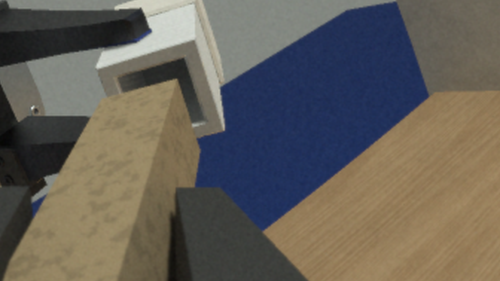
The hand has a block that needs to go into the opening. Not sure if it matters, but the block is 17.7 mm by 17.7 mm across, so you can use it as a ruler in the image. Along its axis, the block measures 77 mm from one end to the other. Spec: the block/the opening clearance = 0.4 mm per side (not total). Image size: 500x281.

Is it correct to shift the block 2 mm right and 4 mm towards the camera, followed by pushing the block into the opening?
No. That move goes the wrong way. Tilt the block's tail end 5° right, pivoting on its tip. Move the block 2 mm right and 4 mm away from the camera. Then push it straight in.
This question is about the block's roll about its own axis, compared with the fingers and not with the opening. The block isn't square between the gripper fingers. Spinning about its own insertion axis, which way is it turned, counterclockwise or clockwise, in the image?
counterclockwise
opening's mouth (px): (161, 99)
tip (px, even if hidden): (151, 123)
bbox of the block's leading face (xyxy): [106, 81, 196, 161]
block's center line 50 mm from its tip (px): (108, 250)
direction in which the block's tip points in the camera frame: [0.15, -0.44, 0.89]
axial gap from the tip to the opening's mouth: 25 mm
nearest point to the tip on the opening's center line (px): (156, 140)
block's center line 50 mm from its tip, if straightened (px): (133, 254)
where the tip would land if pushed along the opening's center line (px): (157, 84)
